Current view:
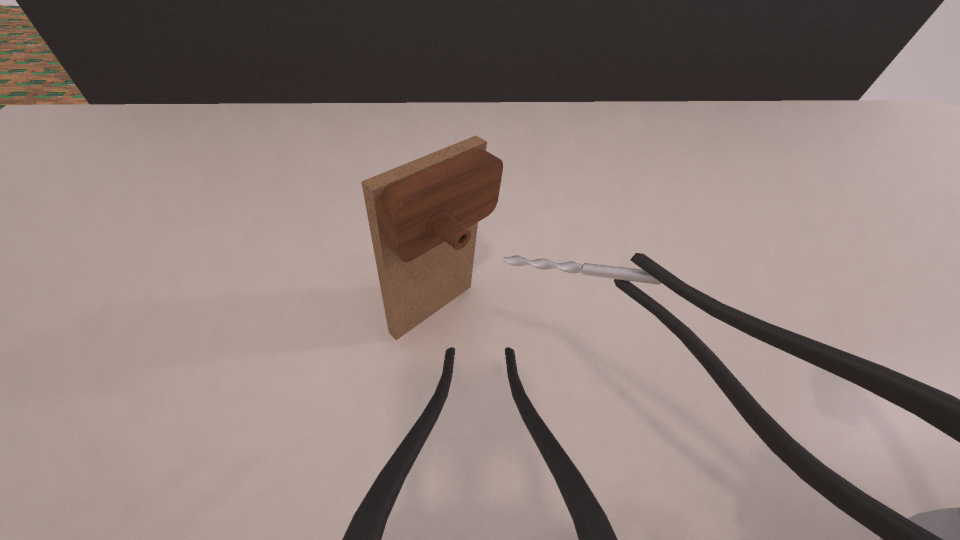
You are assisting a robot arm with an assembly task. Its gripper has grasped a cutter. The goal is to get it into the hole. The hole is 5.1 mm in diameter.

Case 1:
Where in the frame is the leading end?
[504, 259]

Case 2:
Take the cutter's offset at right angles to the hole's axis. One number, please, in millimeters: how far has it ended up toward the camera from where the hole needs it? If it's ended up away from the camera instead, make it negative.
+3.0 mm

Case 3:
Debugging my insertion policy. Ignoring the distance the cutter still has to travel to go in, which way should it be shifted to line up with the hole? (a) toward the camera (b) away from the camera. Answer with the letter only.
b

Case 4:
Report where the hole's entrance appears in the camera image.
[462, 240]

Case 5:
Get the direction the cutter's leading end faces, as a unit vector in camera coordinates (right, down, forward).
[-0.86, -0.12, 0.49]

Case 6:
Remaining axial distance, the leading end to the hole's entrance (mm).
23.8 mm

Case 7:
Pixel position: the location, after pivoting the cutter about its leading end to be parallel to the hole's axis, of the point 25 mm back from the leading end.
[552, 294]

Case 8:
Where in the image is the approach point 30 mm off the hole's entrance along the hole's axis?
[511, 277]

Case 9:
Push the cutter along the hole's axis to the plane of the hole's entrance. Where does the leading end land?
[465, 230]

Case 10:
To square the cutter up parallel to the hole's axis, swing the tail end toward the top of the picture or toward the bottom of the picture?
down
